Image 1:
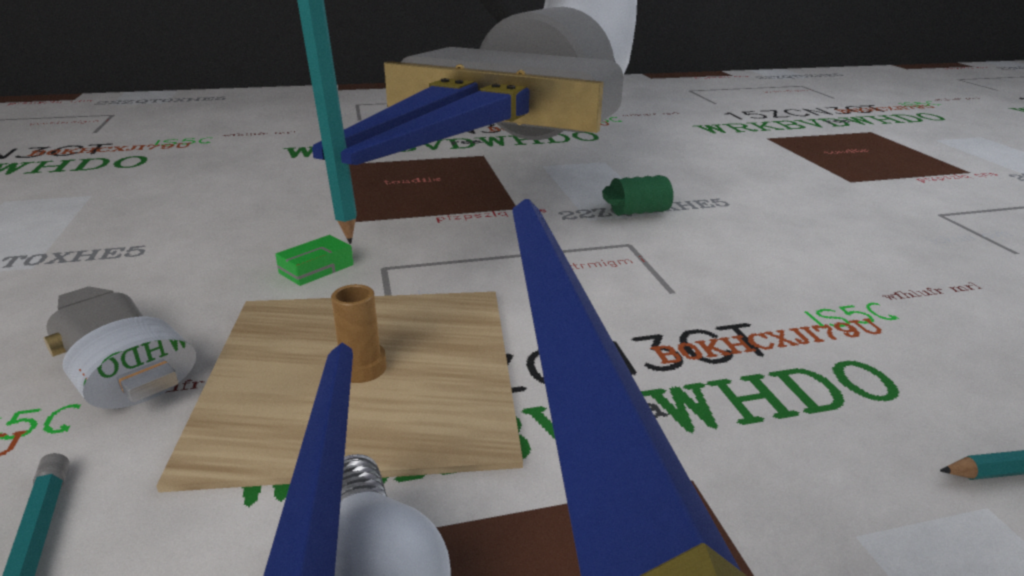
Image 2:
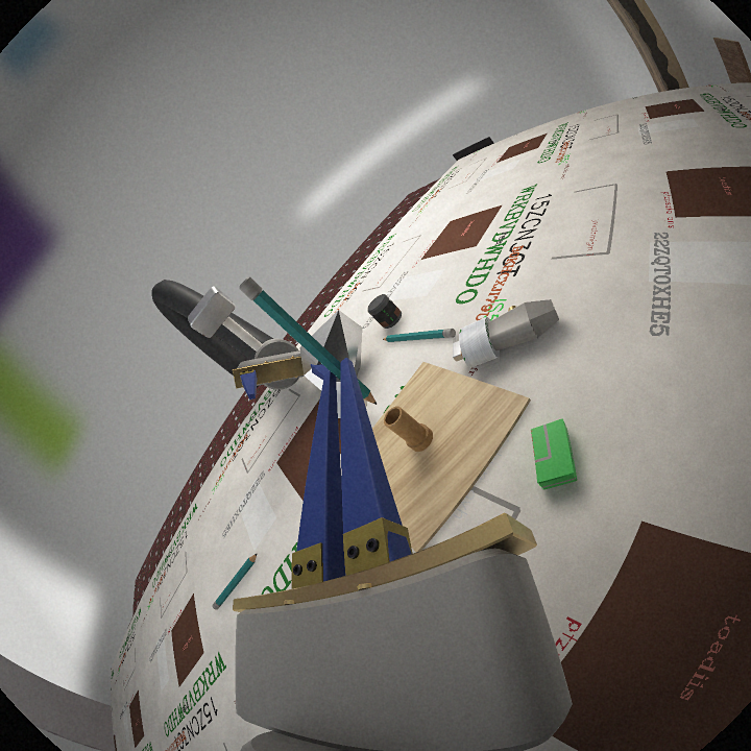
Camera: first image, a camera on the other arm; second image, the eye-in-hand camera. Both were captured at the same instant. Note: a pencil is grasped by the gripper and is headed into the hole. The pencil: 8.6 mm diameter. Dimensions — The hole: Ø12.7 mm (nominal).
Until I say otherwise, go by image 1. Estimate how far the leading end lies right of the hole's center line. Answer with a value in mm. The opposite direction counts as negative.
1.4

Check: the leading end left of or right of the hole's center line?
right

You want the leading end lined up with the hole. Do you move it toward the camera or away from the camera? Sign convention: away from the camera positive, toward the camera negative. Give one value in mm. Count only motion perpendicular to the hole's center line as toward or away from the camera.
-4.7

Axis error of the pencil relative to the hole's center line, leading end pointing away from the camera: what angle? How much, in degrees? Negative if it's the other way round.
1

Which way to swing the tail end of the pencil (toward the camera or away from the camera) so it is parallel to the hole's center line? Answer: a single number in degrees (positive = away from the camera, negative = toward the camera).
1

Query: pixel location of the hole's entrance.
x=352, y=293

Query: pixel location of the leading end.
x=350, y=243

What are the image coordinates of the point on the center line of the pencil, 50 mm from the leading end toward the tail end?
x=329, y=113

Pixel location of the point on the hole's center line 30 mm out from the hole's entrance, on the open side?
x=344, y=223

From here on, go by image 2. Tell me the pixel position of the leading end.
x=376, y=404

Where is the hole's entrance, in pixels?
x=392, y=416

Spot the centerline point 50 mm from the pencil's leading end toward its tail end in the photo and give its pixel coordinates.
x=320, y=353

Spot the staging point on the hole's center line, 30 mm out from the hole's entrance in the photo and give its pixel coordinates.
x=362, y=392

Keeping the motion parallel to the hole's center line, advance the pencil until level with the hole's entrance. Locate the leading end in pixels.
x=395, y=419

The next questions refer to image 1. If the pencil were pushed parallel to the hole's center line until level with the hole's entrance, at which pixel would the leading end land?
x=355, y=287
